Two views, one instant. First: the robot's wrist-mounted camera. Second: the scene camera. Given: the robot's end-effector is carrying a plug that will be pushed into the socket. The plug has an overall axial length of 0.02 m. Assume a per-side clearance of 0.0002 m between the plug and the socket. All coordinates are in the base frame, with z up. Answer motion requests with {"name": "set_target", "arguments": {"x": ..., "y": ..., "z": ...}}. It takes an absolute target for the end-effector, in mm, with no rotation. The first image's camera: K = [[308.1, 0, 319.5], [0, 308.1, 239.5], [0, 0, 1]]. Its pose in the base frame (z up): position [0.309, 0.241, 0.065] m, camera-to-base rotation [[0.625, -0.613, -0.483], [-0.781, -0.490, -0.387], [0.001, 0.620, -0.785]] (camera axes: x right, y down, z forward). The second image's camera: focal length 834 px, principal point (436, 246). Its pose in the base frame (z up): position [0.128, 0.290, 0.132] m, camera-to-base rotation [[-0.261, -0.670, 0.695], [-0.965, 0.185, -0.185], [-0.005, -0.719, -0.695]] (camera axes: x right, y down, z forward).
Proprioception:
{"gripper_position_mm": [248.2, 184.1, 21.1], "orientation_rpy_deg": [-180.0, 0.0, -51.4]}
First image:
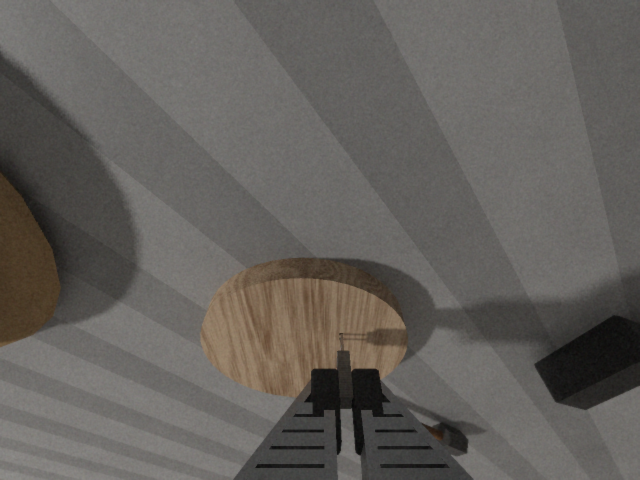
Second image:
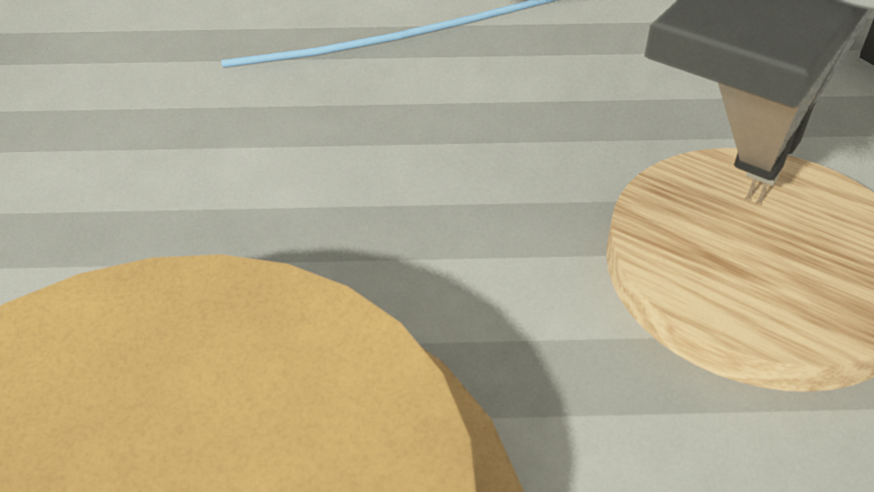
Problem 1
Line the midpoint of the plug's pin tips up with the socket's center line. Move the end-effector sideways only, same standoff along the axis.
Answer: {"name": "set_target", "arguments": {"x": 248.2, "y": 184.1, "z": 21.1}}
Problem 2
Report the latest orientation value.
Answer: [-180.0, 0.0, -51.4]
